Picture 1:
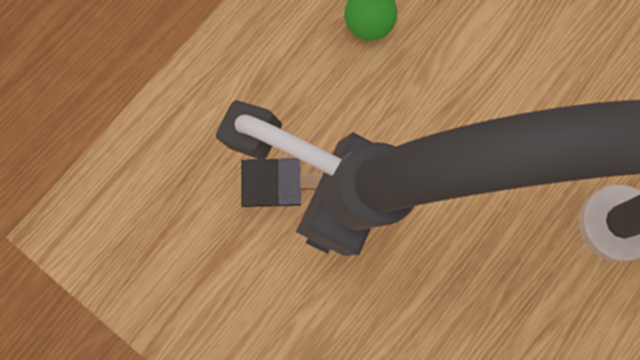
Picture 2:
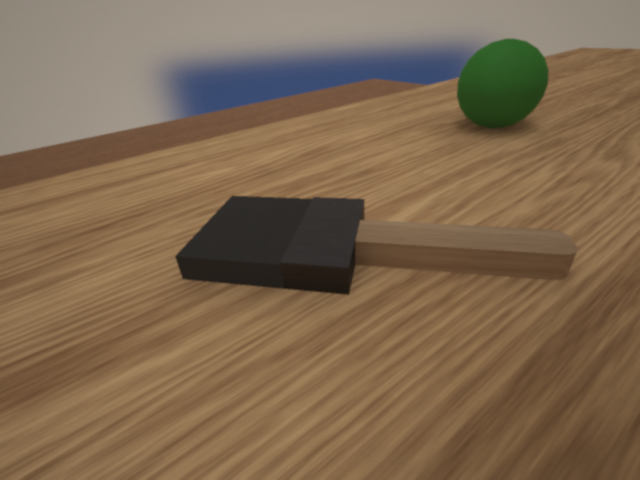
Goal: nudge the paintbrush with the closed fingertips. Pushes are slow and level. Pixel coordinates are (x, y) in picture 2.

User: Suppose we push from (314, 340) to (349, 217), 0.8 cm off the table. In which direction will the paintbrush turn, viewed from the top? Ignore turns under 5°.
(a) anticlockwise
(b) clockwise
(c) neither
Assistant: a
